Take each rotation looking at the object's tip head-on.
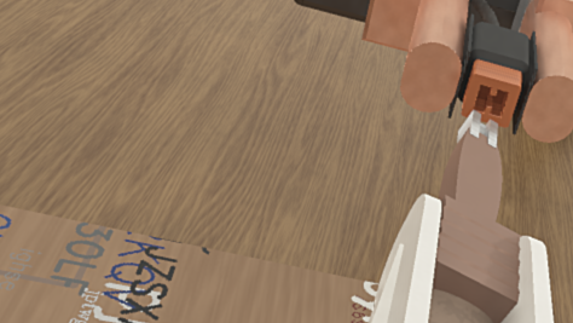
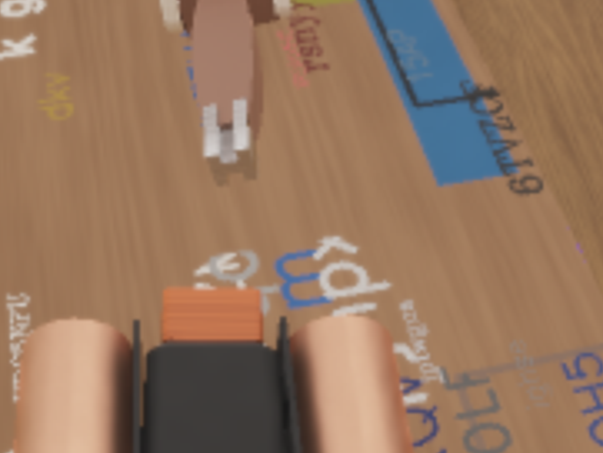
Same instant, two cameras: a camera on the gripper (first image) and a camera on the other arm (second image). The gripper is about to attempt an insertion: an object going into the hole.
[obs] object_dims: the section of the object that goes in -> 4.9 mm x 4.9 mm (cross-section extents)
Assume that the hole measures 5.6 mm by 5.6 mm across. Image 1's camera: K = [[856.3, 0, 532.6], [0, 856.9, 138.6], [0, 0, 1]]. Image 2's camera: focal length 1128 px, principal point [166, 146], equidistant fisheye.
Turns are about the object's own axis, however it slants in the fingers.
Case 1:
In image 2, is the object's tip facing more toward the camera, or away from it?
toward
